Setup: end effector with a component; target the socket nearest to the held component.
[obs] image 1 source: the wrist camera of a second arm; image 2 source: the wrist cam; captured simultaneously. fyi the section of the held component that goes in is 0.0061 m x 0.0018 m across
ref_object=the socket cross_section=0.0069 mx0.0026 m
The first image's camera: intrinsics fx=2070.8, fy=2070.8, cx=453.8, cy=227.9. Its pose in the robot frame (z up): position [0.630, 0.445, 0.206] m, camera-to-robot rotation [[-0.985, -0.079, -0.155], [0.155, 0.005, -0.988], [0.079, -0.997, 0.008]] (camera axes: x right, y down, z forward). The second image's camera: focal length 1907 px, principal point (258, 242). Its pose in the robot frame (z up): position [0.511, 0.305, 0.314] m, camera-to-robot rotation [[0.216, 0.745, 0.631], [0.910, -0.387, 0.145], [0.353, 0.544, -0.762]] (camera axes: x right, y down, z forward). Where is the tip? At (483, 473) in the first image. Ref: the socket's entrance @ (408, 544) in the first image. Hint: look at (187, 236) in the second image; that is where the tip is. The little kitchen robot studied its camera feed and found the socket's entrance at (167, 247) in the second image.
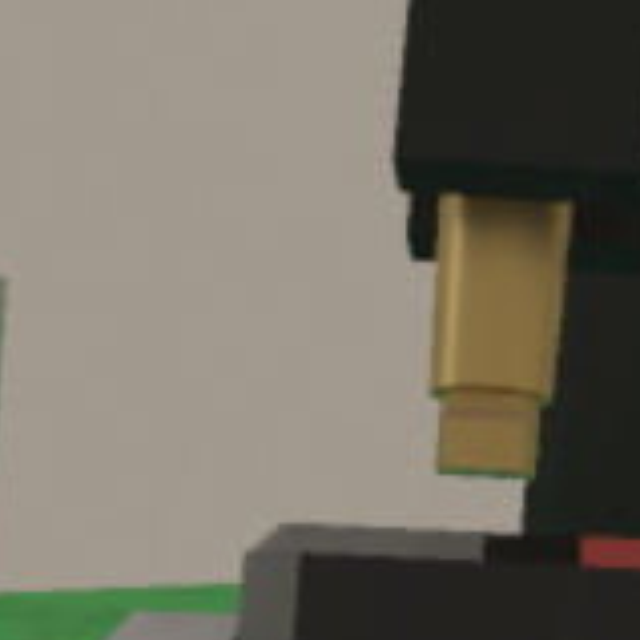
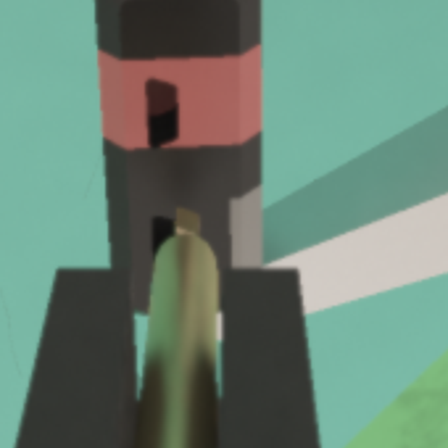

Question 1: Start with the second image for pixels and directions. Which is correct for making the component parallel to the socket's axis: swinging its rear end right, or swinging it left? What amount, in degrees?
right, 4°
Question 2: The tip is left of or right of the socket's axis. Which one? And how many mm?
right, 2 mm
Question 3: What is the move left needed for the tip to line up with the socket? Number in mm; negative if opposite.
2
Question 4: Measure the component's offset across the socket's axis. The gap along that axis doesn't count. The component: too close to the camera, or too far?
Too close
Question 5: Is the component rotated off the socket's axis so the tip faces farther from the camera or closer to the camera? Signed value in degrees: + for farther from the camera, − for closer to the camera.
2
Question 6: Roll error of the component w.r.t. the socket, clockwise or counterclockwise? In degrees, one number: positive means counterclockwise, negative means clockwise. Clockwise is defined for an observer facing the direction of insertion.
-3
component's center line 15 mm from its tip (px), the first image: (502, 241)
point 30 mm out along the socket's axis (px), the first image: (437, 80)
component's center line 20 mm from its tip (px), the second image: (179, 396)
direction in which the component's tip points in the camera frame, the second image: [0.00, -0.59, 0.81]
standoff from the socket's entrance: 4 mm
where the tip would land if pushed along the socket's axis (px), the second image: (185, 205)
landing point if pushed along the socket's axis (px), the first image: (479, 544)
